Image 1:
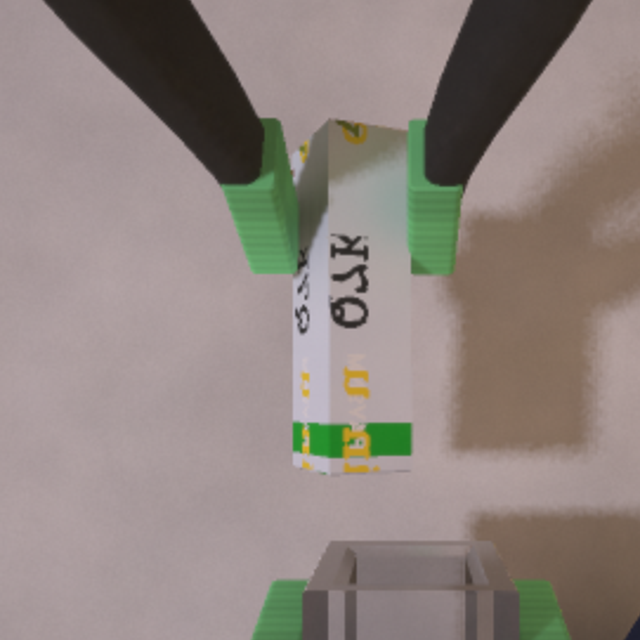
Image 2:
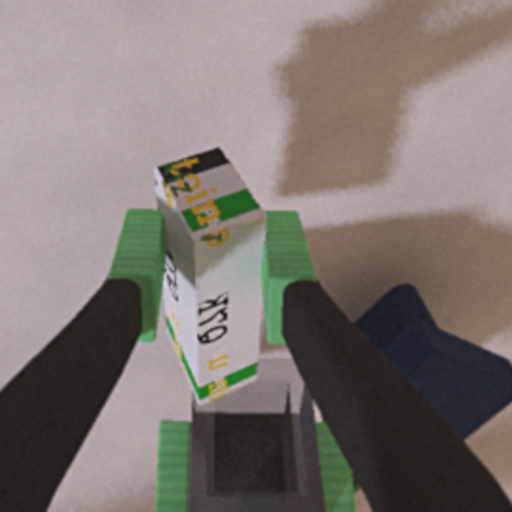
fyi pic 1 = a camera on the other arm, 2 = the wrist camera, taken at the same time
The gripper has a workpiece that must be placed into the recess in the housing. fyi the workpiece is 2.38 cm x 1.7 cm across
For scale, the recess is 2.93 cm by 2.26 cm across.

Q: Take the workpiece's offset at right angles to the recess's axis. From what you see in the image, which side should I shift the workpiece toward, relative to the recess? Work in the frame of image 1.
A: The right
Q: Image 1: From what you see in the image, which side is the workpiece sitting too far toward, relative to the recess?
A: The left
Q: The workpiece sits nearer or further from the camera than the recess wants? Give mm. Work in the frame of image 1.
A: Further, 13 mm.
